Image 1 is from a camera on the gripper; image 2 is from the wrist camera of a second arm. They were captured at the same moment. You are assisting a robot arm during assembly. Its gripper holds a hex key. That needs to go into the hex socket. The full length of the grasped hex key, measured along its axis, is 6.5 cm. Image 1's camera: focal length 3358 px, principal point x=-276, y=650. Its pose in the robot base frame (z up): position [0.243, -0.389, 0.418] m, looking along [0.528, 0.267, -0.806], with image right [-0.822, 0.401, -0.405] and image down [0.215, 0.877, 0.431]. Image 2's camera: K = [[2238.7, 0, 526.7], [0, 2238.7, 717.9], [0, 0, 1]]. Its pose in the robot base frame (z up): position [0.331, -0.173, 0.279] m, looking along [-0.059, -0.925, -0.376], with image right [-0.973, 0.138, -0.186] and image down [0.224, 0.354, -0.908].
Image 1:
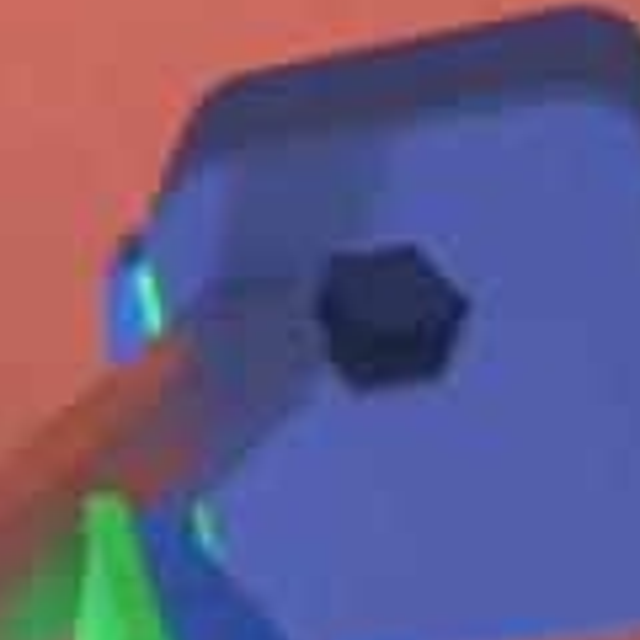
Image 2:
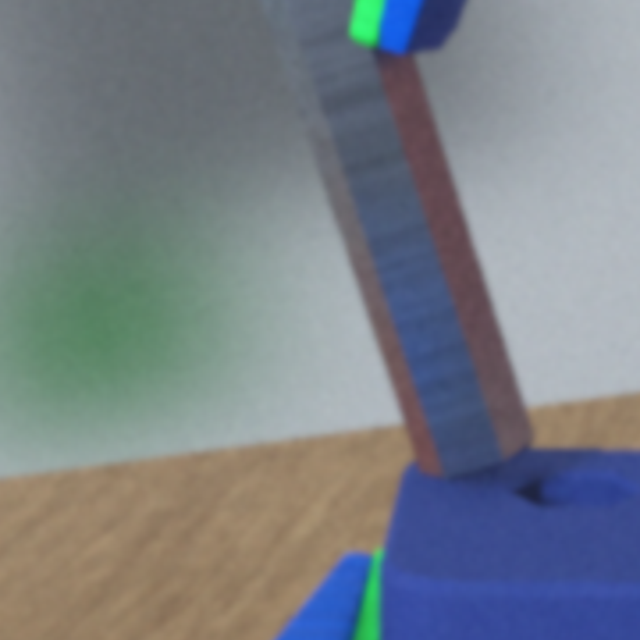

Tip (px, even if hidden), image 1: x=263, y=339
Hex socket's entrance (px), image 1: x=386, y=319
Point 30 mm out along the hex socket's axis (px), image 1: x=353, y=500
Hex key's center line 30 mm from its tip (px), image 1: x=47, y=534
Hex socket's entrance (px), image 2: x=574, y=488
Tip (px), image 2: x=480, y=462
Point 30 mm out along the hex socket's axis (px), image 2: x=579, y=79
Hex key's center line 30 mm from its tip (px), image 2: x=352, y=71
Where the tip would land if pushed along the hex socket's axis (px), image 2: x=480, y=484
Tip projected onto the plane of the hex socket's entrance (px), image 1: x=266, y=329
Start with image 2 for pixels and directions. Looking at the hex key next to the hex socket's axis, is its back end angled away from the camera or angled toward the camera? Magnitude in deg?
Away, 1°
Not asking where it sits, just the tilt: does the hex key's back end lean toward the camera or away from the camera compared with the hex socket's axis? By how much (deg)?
Away, 1°
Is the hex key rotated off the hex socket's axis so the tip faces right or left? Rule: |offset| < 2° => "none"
Right
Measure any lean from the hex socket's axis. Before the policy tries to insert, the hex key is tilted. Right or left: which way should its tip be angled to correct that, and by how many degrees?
Left, 18 degrees
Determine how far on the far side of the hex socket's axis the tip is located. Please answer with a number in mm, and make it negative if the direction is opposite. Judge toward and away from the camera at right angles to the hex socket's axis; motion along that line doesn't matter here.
0.8
